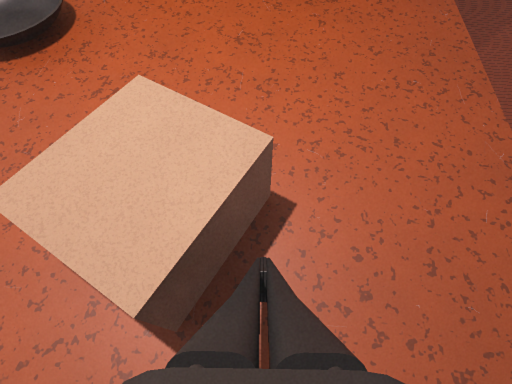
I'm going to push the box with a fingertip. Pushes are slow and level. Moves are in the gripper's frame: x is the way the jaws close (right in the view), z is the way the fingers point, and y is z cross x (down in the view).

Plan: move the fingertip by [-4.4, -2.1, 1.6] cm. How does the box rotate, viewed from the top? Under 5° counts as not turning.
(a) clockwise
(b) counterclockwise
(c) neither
c
